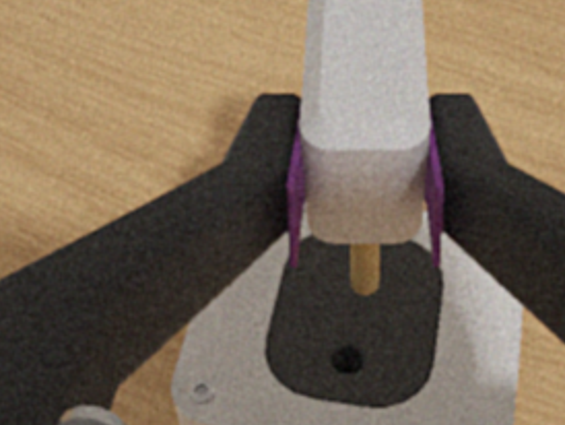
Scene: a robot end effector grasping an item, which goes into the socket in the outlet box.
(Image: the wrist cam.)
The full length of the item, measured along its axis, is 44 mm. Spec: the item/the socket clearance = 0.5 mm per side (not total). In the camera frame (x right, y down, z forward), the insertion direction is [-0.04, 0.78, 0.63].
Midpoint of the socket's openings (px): (356, 313)
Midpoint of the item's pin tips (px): (364, 237)
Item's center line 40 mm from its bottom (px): (364, 65)
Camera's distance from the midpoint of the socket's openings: 17.4 cm
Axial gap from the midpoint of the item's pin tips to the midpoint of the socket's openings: 15.4 mm
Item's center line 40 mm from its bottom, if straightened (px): (376, 66)
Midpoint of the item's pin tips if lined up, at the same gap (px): (359, 264)
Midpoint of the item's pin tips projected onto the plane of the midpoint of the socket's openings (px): (361, 286)

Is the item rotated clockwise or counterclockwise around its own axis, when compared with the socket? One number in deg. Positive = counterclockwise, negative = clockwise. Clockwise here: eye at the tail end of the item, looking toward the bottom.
9

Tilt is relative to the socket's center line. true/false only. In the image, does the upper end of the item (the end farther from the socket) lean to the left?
true

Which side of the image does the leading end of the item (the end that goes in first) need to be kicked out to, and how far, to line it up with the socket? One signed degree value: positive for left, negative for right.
2°

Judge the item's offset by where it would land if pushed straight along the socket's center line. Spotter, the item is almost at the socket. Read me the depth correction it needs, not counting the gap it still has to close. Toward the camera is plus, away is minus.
+5.6 mm

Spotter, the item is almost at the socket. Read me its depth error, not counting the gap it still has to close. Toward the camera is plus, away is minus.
-5.6 mm

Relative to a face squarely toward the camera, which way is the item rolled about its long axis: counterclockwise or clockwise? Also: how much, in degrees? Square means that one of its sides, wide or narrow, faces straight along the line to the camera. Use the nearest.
0 deg
